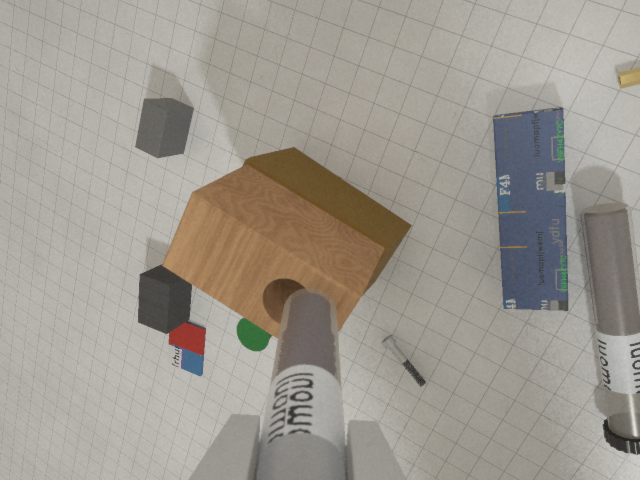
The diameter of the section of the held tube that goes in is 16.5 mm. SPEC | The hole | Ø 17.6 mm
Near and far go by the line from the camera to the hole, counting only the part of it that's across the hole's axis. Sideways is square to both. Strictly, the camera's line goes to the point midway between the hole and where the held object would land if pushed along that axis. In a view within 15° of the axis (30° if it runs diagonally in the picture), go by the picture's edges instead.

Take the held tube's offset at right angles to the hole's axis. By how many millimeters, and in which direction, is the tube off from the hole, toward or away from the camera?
6.1 mm toward the camera
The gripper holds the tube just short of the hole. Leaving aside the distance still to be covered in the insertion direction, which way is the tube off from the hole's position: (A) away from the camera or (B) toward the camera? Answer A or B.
B
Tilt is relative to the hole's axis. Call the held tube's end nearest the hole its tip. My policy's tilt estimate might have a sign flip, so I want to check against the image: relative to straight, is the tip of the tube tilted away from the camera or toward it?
The tip is tilted away from the camera.
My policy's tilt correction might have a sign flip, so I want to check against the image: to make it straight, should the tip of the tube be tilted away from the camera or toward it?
The tip should be tilted toward the camera.
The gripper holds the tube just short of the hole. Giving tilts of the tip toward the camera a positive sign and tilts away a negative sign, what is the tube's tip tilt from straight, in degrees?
-12.3°
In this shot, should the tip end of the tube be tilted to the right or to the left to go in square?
It should be tilted to the right.
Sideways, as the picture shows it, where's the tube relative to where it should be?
Too far right
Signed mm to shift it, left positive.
7.4 mm
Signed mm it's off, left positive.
-7.4 mm
